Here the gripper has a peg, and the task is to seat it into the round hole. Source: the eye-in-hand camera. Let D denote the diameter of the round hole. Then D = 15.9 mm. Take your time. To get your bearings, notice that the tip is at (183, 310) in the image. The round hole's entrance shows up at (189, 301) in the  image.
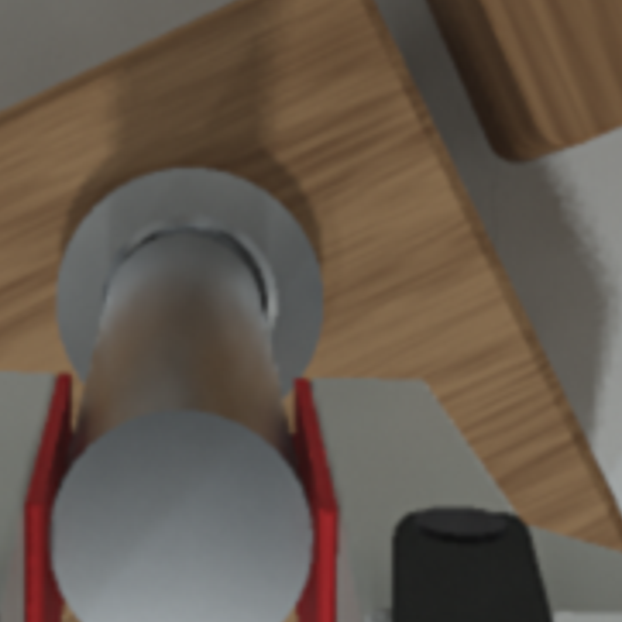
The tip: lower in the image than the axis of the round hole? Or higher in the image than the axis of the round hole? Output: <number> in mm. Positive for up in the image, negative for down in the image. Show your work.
Tip at (183, 310), round hole at (189, 301)
Gap along the axis ≈ 2.9 mm
Pushed straight in, it lands at (183, 310)
Its miss has a component of 8.2 px down in the image
Scale that way ≈ 9.92 px/mm
Offset = 8.2 / 9.92 = 0.8 mm
Final answer: -0.8
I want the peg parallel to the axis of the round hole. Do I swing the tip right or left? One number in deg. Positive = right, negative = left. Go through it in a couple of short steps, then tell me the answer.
Tip at (183, 310)
50 mm back along its center line: (182, 412)
If it were straight, that would be at (176, 324)
The difference has a component of 5.2 px right
At about 13.11 px/mm, that's 5.2 / 13.11 = 0.4 mm
Its tail end leans asin(0.4 / 50) = 0° that way
Final answer: 0
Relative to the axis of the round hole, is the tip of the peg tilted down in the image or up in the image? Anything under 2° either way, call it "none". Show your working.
Tip at (183, 310)
50 mm back along its center line: (182, 412)
If it were straight, that would be at (176, 324)
The difference has a component of 88.3 px down in the image
At about 13.2 px/mm, that's 88.3 / 13.2 = 6.7 mm
Its tail end leans asin(6.7 / 50) = 8° that way, so its tip points up in the image
Final answer: up
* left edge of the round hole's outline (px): (111, 301)
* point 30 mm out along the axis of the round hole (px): (187, 307)
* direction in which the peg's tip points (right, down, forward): [0.03, -0.06, 1.00]
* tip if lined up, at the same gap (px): (189, 302)
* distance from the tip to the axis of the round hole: 1.0 mm
